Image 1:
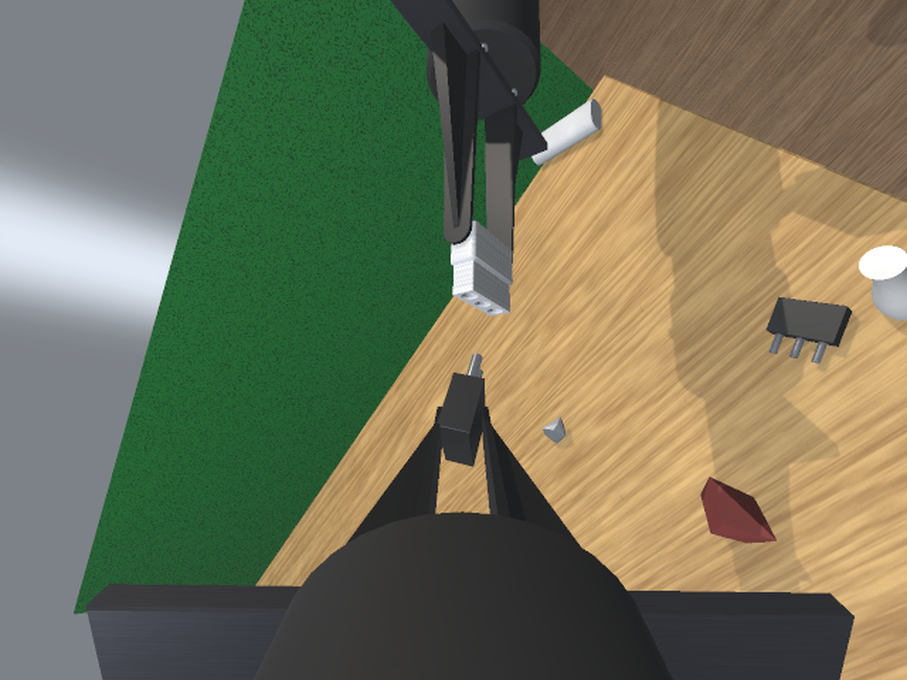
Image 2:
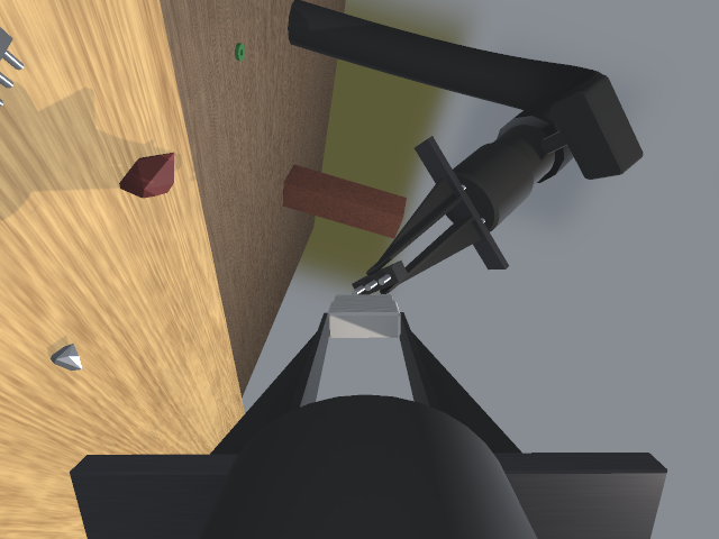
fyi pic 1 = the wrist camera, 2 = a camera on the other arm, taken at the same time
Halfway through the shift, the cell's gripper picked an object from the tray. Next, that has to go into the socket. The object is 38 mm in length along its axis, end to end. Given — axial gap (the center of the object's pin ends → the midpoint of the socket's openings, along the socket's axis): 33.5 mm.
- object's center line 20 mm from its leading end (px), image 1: (467, 409)

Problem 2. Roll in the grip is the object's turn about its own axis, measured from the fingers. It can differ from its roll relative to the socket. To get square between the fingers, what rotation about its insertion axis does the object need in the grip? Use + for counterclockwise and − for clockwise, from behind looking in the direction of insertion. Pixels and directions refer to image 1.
-3.5°

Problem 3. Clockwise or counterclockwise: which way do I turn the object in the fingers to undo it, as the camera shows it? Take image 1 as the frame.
clockwise
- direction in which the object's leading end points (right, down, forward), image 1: [0.27, -0.79, 0.55]
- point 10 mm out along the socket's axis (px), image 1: (482, 323)

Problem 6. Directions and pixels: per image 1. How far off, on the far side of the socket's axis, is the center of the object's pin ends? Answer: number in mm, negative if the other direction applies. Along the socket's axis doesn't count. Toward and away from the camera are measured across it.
-2

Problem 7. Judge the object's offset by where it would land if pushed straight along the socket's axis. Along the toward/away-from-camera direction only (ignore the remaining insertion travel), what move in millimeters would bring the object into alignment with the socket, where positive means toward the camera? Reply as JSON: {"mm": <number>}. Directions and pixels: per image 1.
{"mm": -2}
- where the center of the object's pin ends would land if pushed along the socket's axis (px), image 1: (479, 302)

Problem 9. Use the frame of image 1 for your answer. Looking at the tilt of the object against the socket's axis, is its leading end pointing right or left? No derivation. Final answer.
right

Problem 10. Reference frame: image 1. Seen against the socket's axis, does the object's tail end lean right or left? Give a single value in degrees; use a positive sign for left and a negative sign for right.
+12.9
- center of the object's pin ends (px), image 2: (367, 287)
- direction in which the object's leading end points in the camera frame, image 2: [-0.41, 0.21, -0.89]
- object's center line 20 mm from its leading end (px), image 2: (377, 281)

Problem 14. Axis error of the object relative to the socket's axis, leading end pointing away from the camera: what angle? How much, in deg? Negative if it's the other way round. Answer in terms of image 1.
+20.2

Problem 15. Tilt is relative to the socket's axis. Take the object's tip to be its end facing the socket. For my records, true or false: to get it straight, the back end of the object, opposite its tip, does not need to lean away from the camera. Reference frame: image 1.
False
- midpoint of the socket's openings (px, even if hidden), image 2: (363, 303)
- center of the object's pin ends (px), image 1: (478, 371)
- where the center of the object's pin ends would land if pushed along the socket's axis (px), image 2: (368, 303)

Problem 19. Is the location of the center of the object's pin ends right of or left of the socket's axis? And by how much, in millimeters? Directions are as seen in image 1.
2 mm left

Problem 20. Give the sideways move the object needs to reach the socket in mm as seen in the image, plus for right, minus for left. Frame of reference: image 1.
+2 mm
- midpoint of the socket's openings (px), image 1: (482, 304)

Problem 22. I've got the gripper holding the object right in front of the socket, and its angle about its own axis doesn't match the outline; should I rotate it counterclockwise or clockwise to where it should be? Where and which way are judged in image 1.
Rotate it 27.5° counterclockwise.

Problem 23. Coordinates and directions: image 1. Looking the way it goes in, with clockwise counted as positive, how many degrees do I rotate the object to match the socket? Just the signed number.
-27.5

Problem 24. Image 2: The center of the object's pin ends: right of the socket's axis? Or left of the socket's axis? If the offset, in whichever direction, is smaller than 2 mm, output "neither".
right

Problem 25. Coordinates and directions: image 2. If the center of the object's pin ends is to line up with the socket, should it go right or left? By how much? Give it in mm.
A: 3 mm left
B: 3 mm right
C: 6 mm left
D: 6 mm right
A
